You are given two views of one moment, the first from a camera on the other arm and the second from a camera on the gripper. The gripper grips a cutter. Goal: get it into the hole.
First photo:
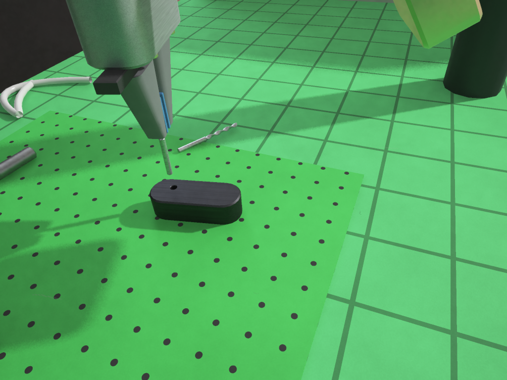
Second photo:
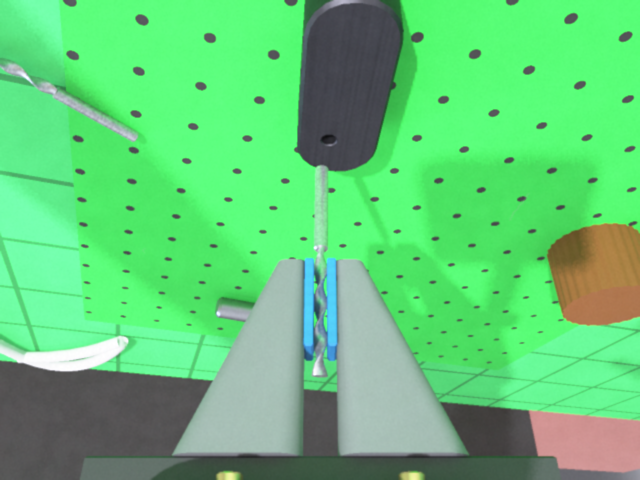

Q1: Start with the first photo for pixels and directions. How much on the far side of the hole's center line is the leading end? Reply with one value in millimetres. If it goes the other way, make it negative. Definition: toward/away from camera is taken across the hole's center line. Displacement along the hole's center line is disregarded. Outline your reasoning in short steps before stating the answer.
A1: The first photo: leading end at (170, 173), hole at (173, 187)
The second photo: leading end at (321, 168), hole at (328, 140)
Let g be the gap along the axis, d the offset away from the first photo's camera, and s the offset to the right in the first photo
s ≈ -0.1 mm
In the first photo it looks 9.3 mm out along the axis: 0.78 g + 0.62 d = 9.3
In the second photo it looks -2.1 mm across the axis (right is positive): -0.93 d - 0.36 s = -2.1
Solving: g = 10.1 mm, d = 2.3 mm
=> 2.3

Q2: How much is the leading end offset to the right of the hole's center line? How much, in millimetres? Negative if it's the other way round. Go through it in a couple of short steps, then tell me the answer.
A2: Leading end at (170, 173), hole at (173, 187)
Gap along the axis ≈ 10.1 mm
Pushed straight in, it lands at (172, 185)
Its miss has a component of 0.2 px left
Scale that way ≈ 1.51 px/mm
Offset = 0.2 / 1.51 = 0.1 mm
=> -0.1

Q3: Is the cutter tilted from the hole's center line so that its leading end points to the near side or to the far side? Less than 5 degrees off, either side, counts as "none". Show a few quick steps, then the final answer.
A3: If it were straight, the cutter would be seen about 54° from end-on
It's seen about 54° from end-on
Its back end leans 54 - 54 = 0°
=> none
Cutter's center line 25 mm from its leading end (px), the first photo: (162, 141)
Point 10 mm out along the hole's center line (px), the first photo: (170, 175)
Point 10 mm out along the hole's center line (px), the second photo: (329, 166)
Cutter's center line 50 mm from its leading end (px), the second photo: (320, 329)
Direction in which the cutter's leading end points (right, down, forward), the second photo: [0.01, -0.84, 0.54]
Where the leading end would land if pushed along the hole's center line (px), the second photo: (321, 142)

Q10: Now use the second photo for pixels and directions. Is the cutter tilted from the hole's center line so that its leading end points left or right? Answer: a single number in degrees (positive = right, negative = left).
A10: 1

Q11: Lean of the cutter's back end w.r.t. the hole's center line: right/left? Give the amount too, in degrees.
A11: Left, 1 degree
